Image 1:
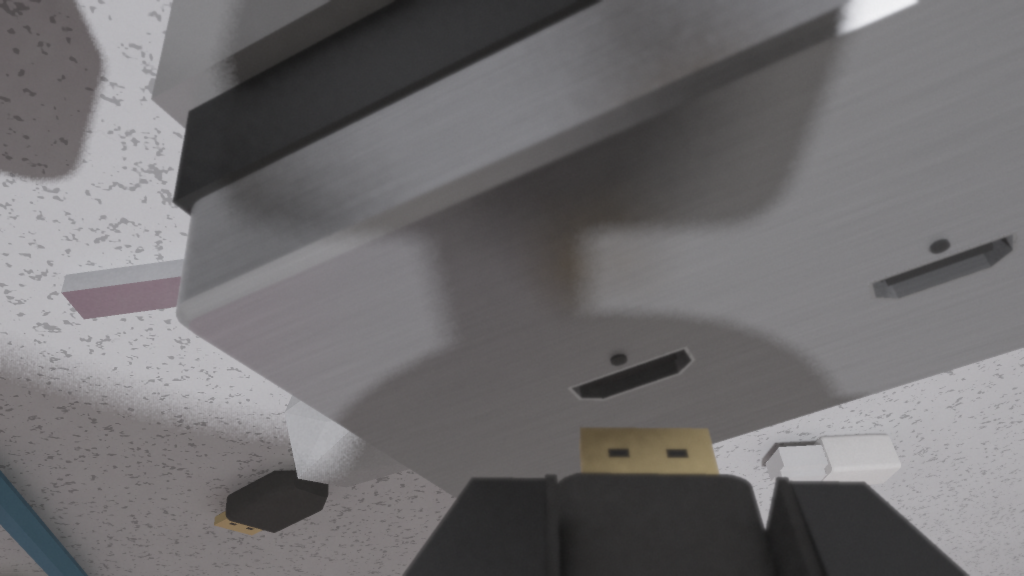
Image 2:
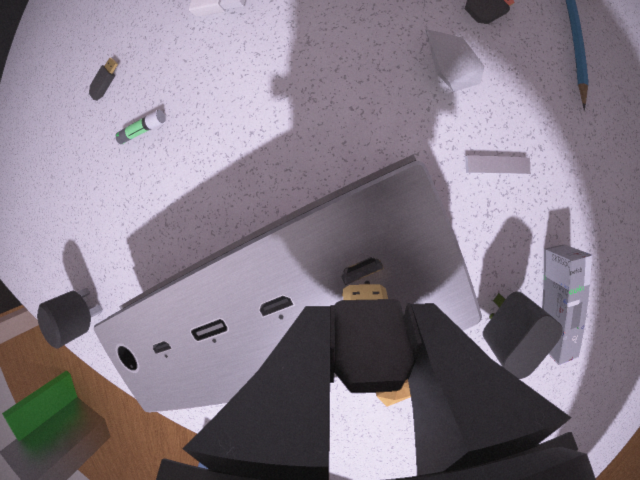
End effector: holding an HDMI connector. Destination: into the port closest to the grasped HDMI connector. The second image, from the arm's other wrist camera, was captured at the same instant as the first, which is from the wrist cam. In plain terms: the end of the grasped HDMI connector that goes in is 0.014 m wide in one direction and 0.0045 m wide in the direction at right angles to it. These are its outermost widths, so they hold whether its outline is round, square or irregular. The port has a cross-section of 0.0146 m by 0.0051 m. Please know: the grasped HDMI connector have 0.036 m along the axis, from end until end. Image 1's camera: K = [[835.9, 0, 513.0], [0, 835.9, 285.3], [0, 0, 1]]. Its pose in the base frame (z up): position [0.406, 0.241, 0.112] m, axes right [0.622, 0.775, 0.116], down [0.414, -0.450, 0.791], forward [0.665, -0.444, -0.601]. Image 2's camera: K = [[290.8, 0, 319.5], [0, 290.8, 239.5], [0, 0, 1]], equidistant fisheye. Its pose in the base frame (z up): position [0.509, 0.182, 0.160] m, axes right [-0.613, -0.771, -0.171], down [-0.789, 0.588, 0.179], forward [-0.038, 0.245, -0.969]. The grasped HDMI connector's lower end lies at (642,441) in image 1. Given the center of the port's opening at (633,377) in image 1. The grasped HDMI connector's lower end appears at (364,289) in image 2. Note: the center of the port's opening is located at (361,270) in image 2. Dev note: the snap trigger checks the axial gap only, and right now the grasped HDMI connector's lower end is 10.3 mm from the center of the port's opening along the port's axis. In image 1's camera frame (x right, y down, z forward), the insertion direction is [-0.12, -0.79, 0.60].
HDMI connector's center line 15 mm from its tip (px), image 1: (658,547)
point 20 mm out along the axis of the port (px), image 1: (671,535)
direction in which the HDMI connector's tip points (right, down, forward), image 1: [0.03, -0.52, 0.85]
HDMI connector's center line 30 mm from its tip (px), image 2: (374,367)
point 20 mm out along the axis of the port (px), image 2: (358,289)
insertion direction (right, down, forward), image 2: [0.17, -0.18, 0.97]
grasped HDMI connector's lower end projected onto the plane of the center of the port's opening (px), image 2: (365,279)
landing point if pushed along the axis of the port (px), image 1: (624,363)
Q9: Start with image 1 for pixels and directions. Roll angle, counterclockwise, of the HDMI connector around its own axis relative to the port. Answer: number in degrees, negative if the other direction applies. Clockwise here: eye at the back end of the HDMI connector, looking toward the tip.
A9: -27
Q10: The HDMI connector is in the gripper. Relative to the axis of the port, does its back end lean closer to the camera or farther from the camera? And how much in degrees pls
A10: closer, 22°
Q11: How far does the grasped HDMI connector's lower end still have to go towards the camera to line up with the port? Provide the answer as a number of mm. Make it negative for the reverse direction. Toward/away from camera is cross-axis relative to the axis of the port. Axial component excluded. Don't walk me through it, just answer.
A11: -3.7
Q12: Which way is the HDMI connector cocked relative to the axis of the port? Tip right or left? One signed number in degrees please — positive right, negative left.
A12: 3
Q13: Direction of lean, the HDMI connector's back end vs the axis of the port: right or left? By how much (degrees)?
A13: left, 3°
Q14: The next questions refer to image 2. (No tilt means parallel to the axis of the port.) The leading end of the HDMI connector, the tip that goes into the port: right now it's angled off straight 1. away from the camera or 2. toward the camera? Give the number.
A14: 2
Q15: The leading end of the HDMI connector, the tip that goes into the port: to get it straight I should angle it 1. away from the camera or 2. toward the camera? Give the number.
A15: 1
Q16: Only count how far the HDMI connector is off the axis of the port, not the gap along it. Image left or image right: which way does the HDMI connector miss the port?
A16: Image right
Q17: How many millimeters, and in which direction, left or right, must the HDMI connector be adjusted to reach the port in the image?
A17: 1.7 mm, left
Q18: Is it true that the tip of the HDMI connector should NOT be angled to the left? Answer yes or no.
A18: yes
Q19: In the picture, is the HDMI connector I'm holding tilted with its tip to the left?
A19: Yes
